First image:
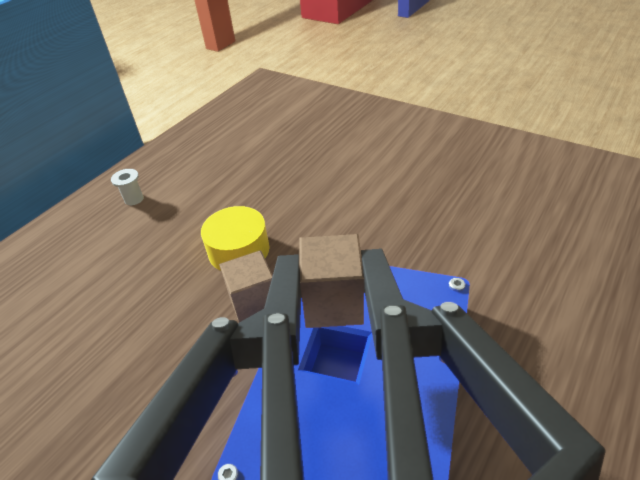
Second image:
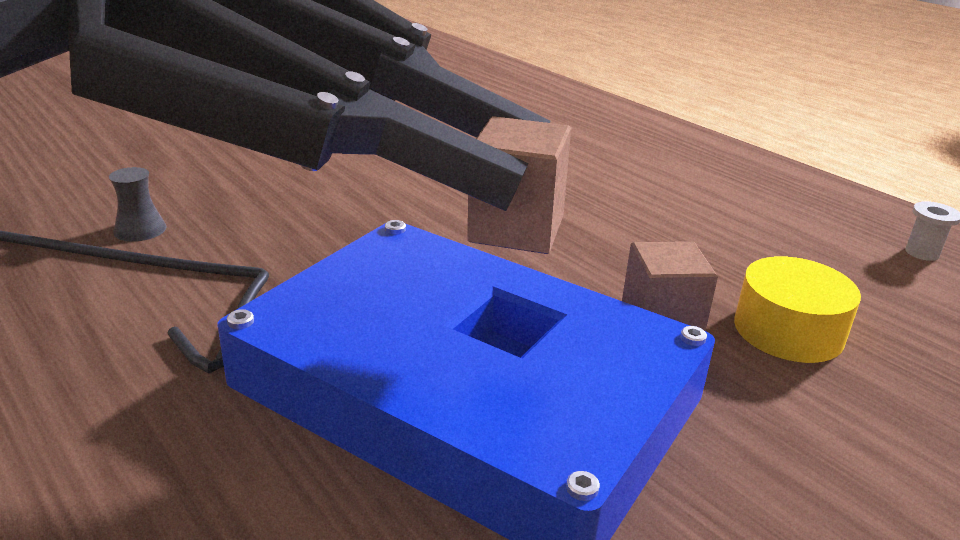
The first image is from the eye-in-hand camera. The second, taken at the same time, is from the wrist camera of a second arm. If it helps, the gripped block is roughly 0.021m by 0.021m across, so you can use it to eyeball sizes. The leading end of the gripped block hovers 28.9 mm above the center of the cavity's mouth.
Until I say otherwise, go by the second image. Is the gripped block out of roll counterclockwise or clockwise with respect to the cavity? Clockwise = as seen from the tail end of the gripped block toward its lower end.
counterclockwise
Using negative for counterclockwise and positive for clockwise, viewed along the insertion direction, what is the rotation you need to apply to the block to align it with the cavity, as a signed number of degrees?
+18.6°
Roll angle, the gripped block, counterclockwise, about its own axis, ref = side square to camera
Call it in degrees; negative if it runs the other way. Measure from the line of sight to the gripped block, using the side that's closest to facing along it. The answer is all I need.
-10.8
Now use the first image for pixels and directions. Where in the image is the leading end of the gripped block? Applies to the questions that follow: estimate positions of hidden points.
(333, 304)
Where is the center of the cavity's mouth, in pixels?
(336, 350)
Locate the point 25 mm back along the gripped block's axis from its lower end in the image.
(330, 258)
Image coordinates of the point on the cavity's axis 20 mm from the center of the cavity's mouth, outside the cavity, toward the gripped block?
(333, 321)
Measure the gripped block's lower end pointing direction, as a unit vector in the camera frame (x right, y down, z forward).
[0.05, 0.71, 0.70]
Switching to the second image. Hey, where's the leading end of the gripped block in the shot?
(516, 230)
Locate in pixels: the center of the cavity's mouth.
(506, 319)
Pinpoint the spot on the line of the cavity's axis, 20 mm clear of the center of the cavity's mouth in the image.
(510, 258)
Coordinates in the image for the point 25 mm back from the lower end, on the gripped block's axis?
(521, 140)
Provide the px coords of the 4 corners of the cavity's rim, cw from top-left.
(451, 324), (494, 290), (559, 315), (520, 353)
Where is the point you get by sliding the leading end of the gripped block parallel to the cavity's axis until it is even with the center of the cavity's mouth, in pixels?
(510, 321)
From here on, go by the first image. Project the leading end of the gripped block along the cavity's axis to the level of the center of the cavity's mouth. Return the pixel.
(337, 348)
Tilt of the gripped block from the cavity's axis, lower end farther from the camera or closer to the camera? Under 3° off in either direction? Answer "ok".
ok
